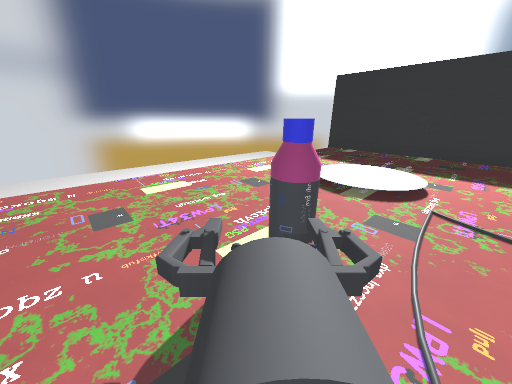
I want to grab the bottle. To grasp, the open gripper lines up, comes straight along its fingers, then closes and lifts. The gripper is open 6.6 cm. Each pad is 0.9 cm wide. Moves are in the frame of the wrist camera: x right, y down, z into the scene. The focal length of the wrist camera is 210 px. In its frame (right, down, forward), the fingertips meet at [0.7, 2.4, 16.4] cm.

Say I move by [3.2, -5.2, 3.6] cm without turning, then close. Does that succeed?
Yes

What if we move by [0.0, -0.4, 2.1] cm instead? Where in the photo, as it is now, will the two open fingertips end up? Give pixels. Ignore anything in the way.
[226, 215] and [301, 215]

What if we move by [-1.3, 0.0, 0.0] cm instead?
[205, 223] and [289, 223]

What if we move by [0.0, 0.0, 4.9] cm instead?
[230, 215] and [295, 216]
